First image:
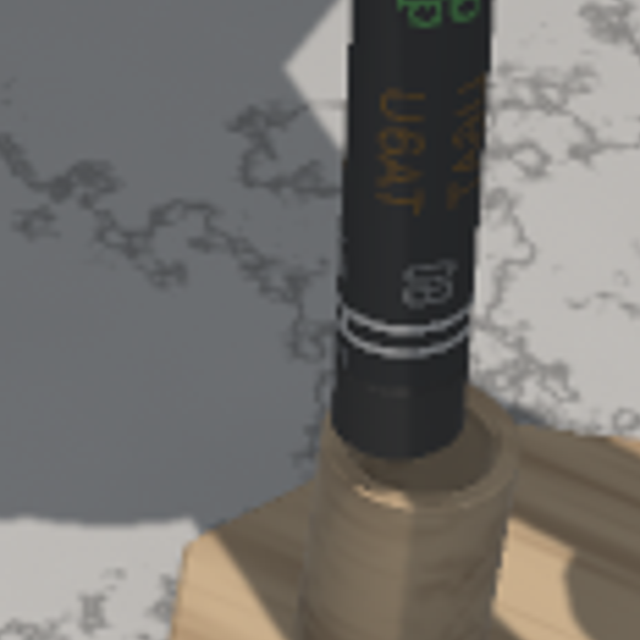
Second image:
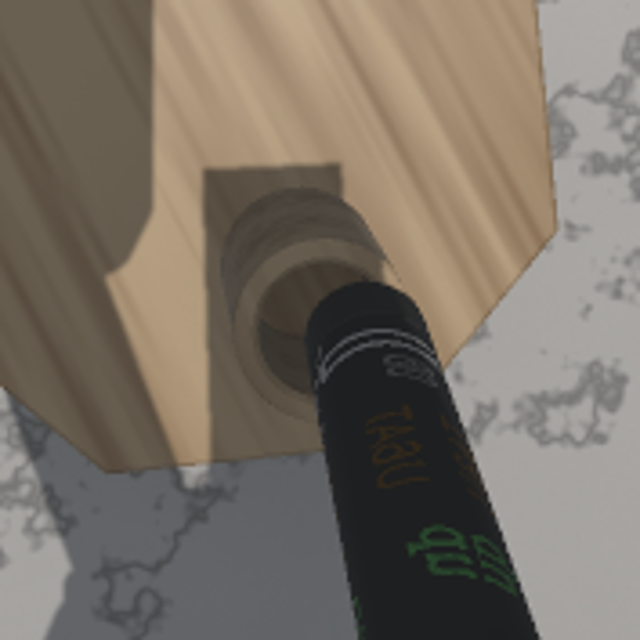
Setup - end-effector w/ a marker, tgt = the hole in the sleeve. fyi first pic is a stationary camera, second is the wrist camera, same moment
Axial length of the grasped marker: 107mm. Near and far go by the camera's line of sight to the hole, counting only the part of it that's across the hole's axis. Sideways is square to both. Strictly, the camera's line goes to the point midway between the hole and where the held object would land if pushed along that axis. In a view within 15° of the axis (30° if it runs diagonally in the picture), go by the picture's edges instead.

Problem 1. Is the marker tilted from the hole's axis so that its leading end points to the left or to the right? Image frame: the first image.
Right
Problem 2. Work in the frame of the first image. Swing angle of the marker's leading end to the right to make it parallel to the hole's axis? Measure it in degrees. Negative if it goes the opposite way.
-5
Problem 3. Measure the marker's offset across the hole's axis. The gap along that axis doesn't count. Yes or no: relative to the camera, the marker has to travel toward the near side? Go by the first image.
No
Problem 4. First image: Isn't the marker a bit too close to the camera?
Yes
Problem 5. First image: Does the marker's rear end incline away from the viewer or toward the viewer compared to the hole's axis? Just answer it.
Away
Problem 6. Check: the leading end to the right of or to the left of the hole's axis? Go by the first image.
Left
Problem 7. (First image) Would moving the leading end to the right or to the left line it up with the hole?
Right
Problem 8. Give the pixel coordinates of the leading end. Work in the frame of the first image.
(397, 425)
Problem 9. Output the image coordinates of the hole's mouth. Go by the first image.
(421, 438)
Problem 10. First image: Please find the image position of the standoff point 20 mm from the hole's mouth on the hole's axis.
(442, 307)
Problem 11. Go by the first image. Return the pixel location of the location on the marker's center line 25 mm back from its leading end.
(408, 240)
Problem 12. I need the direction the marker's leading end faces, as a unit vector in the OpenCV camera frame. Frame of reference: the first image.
[0.03, 0.67, 0.74]
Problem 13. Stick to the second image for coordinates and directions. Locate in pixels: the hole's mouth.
(325, 331)
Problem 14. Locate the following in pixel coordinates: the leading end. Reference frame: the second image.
(365, 336)
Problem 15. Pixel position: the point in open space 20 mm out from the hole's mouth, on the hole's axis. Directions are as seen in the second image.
(344, 381)
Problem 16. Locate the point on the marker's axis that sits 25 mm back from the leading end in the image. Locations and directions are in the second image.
(391, 434)
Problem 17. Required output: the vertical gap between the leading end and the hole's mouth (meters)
0.0045
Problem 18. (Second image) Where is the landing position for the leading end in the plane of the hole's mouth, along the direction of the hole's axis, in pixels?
(360, 326)
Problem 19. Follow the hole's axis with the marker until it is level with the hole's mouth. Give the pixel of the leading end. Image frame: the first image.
(392, 454)
